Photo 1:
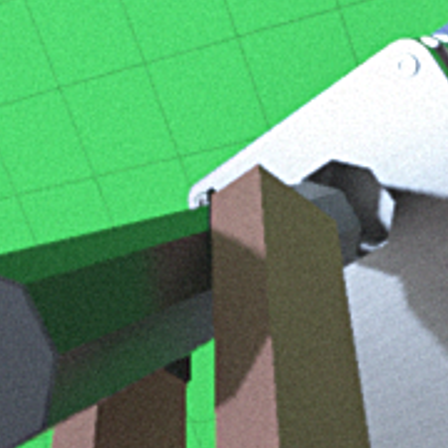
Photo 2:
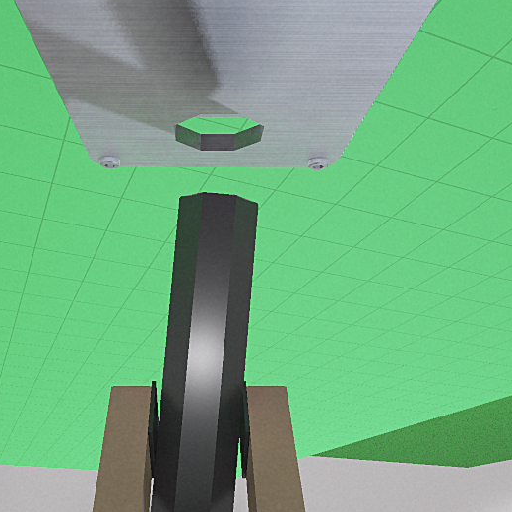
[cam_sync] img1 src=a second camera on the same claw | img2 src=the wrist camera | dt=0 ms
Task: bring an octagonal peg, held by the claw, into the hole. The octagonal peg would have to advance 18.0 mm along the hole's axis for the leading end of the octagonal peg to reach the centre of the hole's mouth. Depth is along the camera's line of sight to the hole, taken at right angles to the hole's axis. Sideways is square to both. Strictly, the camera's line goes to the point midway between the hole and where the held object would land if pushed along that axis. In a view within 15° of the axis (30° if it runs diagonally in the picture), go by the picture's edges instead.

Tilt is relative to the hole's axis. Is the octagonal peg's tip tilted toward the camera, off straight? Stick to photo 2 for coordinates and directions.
Yes.

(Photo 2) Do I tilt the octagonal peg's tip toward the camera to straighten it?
No.

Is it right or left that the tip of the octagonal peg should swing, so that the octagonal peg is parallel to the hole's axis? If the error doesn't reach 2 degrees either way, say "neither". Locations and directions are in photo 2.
left

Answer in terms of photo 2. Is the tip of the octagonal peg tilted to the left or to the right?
The tip is tilted to the right.

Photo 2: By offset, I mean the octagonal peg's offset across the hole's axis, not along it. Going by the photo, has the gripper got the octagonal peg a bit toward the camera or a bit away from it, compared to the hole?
A bit toward the camera, 0.8 mm.

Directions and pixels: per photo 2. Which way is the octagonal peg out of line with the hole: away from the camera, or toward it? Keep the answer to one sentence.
It is out of line toward the camera.
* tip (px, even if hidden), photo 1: [314, 230]
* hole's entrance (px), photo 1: [342, 210]
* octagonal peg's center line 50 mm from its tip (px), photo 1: [204, 273]
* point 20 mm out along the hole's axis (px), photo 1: [307, 229]
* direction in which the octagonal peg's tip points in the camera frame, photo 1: [0.44, 0.00, 0.90]
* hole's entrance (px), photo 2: [218, 133]
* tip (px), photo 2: [218, 203]
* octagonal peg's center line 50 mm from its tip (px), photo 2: [200, 411]
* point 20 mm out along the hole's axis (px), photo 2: [218, 212]
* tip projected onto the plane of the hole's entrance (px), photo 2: [218, 132]
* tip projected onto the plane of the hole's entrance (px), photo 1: [344, 213]

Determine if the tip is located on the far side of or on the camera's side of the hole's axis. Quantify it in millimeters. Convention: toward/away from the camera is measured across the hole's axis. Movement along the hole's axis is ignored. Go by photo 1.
camera's side, 0.1 mm
